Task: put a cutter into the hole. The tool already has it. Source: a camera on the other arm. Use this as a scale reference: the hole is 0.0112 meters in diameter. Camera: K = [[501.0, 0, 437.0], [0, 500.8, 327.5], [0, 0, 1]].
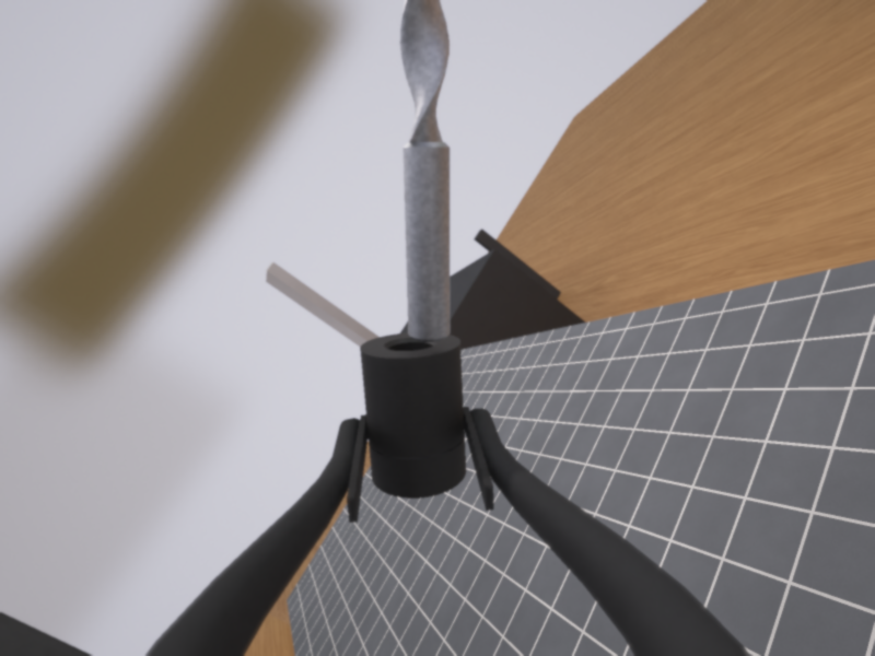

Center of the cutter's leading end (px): (429, 336)
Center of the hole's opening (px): (410, 343)
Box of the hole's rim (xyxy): [387, 338, 432, 349]
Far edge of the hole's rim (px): (410, 338)
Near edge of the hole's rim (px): (410, 349)
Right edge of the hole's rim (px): (432, 342)
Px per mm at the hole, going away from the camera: 1.0
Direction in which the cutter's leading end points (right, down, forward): [0.01, 0.95, 0.32]
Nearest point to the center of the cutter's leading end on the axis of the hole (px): (409, 329)
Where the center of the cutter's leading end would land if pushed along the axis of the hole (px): (430, 351)
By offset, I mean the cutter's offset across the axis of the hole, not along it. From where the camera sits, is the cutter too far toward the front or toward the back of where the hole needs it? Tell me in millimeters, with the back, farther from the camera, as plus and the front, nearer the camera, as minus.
-8.0 mm
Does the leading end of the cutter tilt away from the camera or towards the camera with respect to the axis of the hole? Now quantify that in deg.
5.7° away
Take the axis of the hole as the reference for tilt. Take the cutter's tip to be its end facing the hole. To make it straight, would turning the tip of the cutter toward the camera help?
Yes
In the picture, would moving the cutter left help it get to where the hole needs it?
Yes
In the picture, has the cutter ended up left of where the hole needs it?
No
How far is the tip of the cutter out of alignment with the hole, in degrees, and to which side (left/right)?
2.3 degrees, left
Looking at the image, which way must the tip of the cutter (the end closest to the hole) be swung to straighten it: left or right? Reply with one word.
right
